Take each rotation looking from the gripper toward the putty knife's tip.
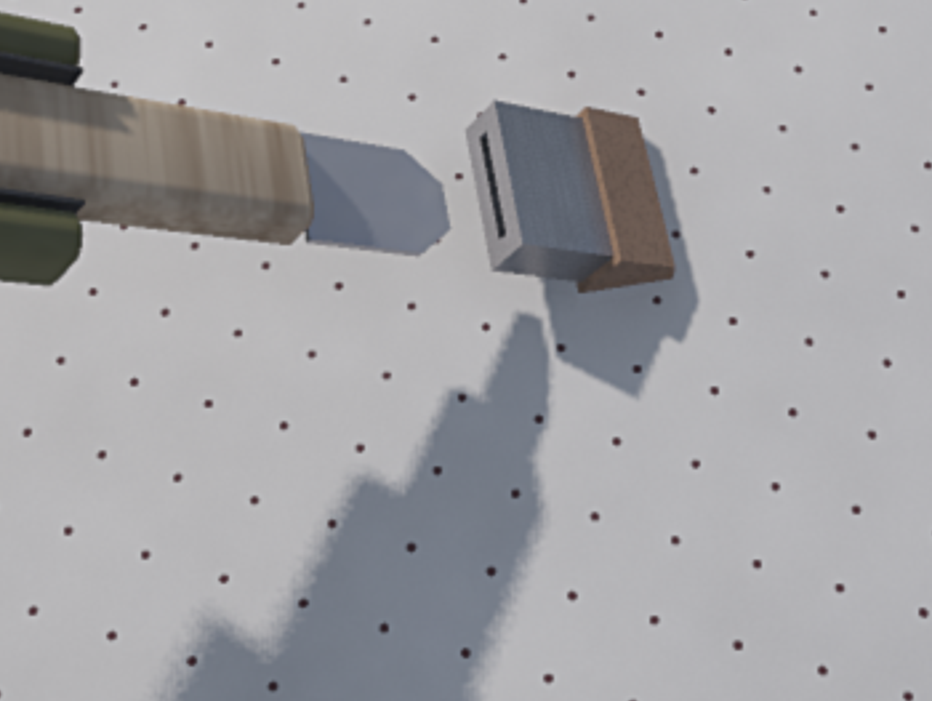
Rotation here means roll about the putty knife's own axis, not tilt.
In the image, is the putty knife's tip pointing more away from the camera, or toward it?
away
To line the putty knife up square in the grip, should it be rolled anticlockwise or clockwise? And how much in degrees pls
clockwise, 8°
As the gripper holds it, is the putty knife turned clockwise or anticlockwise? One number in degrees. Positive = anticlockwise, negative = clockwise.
8
